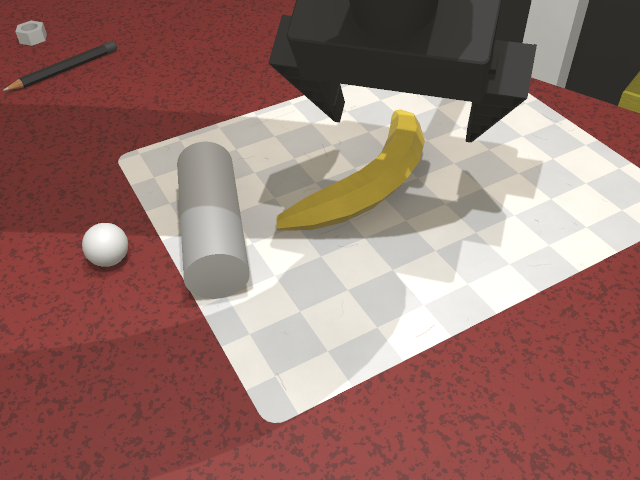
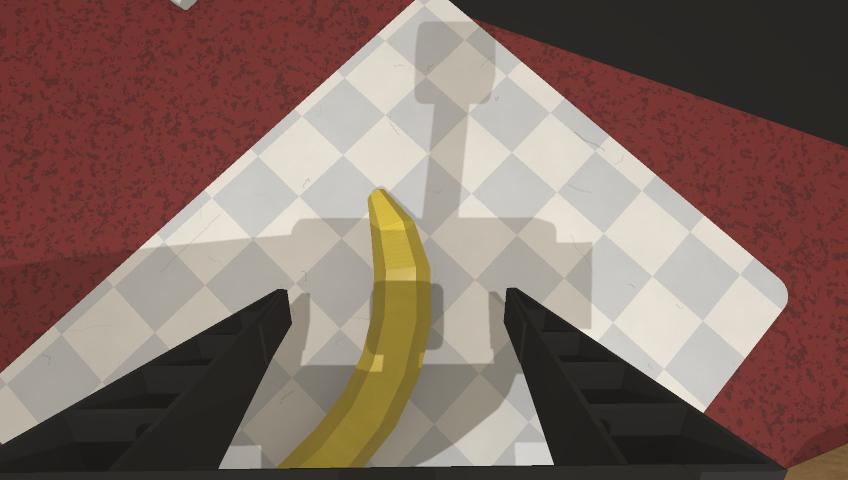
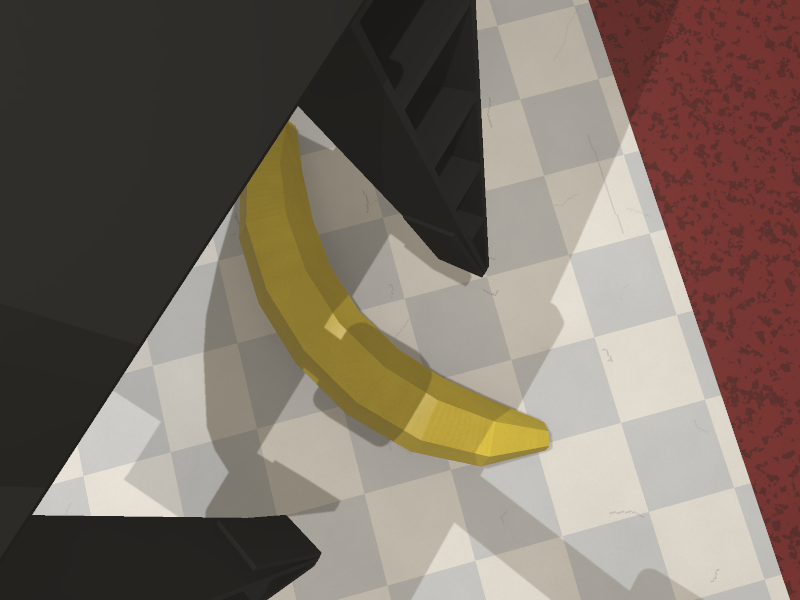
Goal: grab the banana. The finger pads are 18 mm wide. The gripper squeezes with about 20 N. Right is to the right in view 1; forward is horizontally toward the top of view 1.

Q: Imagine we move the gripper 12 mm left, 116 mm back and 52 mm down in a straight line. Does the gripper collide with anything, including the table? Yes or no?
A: Yes
